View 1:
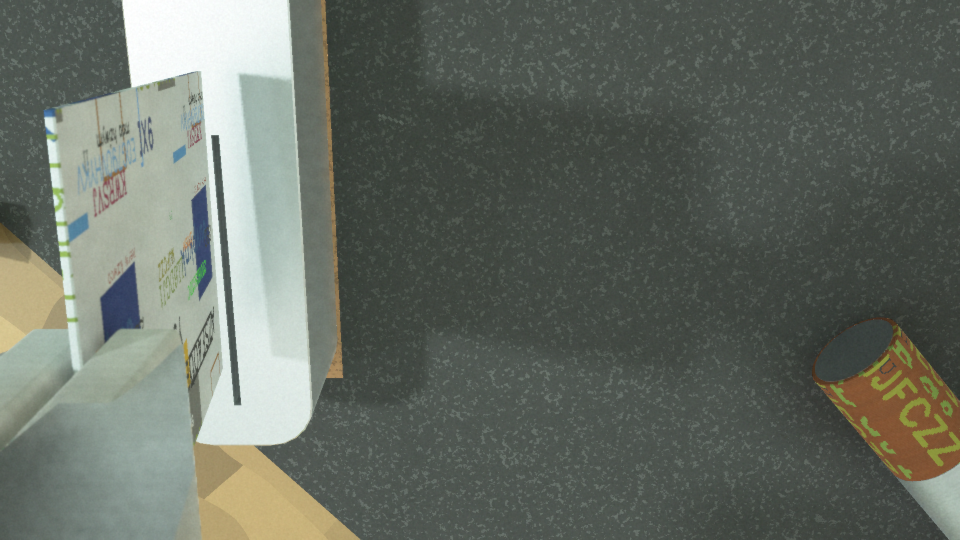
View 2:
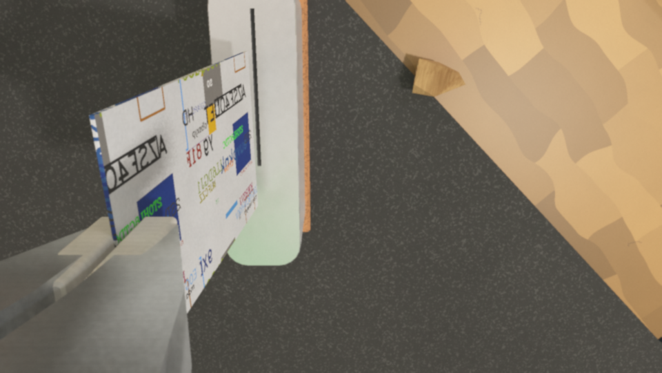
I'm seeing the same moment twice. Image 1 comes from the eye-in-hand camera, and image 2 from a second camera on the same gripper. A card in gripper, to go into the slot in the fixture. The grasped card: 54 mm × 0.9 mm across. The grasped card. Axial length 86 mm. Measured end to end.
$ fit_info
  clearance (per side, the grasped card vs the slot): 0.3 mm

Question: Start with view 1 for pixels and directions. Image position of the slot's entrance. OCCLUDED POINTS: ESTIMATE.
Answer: (226, 276)

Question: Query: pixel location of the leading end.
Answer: (210, 225)

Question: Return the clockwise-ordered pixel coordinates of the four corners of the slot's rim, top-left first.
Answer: (211, 139), (219, 139), (241, 401), (233, 401)

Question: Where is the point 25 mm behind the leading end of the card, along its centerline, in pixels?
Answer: (187, 256)

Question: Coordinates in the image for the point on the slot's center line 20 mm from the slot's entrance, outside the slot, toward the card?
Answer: (197, 312)

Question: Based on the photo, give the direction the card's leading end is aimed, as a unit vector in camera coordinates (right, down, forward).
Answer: [-0.13, -0.24, 0.96]

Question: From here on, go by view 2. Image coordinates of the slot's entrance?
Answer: (255, 91)

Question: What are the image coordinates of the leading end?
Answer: (252, 132)

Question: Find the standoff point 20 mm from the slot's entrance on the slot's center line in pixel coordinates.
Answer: (246, 99)

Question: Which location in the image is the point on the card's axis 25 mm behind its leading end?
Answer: (228, 155)

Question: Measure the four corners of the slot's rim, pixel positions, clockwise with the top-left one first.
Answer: (250, 11), (254, 11), (261, 163), (257, 163)

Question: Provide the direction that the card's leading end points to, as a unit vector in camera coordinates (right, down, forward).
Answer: [0.13, -0.37, 0.92]

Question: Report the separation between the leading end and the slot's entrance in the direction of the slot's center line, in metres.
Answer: 0.0098

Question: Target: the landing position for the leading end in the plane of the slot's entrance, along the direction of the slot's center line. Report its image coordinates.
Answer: (256, 127)

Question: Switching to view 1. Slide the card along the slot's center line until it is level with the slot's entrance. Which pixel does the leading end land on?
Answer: (224, 211)

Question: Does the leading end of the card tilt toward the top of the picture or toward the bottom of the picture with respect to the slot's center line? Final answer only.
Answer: Down

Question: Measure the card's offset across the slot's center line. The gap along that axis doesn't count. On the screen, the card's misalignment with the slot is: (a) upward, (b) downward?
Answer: (a) upward

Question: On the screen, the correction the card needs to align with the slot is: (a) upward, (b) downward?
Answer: (b) downward

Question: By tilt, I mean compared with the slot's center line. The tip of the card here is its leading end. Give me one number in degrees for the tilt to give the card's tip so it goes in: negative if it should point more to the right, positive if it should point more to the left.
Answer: -8°

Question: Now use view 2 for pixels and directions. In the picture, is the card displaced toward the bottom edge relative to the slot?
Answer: Yes
